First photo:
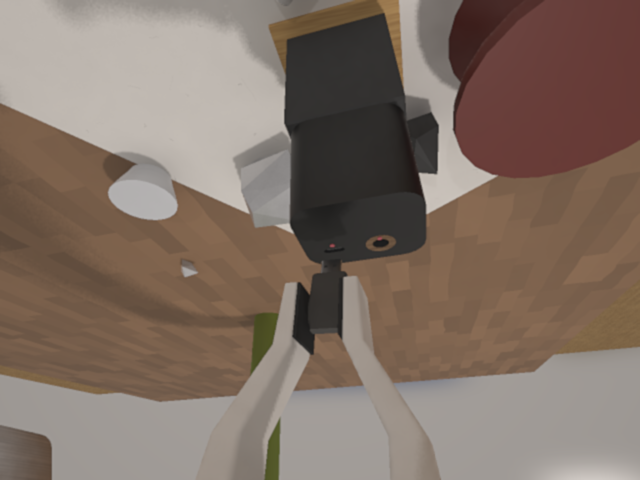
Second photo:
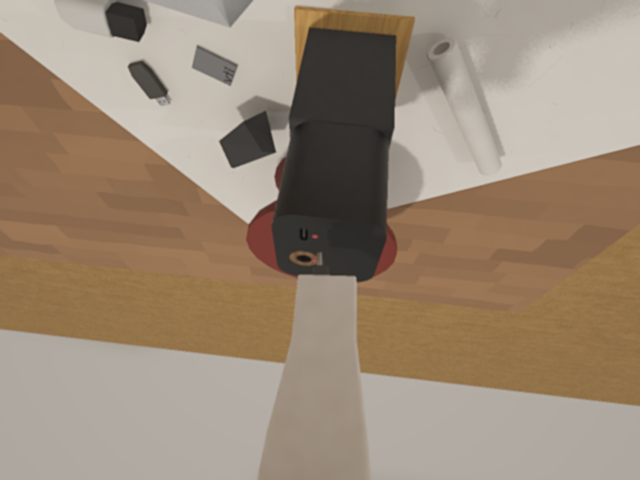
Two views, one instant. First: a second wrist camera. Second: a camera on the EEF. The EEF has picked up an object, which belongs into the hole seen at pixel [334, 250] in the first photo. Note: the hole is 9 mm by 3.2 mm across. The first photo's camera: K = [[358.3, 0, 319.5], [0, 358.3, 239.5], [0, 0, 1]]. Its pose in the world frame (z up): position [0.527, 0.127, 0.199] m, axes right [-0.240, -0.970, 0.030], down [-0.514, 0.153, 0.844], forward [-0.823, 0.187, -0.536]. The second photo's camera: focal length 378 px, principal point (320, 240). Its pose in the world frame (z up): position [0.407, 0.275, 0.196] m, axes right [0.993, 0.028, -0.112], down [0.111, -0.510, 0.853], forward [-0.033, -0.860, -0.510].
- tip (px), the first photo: (331, 261)
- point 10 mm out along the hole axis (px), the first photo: (335, 270)
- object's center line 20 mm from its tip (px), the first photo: (327, 305)
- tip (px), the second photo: (320, 258)
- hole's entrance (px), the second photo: (303, 234)
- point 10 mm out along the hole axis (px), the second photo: (300, 257)
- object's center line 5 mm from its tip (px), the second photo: (321, 269)
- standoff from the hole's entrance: 9.4 mm
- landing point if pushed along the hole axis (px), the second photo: (323, 236)
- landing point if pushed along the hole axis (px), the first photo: (330, 241)

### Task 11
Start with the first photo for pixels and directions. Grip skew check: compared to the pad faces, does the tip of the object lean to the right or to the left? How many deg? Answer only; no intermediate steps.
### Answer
right, 1°

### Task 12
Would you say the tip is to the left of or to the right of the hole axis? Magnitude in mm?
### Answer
left, 1.3 mm

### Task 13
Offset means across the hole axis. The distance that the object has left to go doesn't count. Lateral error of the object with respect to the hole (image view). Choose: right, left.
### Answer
Left

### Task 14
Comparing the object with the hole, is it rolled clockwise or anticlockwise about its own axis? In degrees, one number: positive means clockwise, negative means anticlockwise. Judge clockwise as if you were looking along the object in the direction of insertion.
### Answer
-4

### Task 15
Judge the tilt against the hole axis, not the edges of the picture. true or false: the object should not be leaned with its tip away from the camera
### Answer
true

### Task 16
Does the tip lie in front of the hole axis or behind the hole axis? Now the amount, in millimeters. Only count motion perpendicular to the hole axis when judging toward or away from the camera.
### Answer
in front, 7.4 mm

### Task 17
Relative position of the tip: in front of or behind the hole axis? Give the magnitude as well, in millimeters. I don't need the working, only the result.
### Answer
in front, 7.4 mm

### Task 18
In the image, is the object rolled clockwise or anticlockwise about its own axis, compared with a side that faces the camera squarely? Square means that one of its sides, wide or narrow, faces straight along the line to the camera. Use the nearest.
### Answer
anticlockwise

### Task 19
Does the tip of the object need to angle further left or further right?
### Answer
Further left

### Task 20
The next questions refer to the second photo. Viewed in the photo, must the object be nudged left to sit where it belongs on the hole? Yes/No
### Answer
Yes
